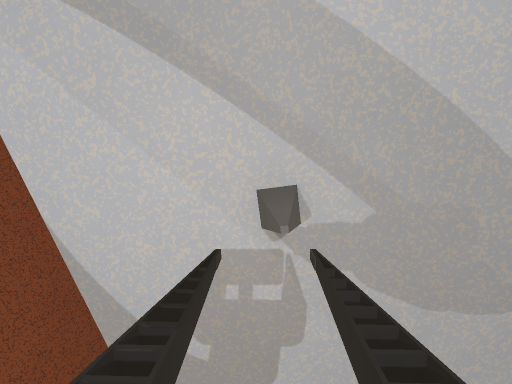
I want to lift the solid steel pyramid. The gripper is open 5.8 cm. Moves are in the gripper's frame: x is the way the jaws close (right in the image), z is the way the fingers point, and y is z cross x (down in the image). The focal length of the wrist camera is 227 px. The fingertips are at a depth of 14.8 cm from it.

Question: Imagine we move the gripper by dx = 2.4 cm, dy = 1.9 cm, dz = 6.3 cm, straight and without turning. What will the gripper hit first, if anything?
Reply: Nothing
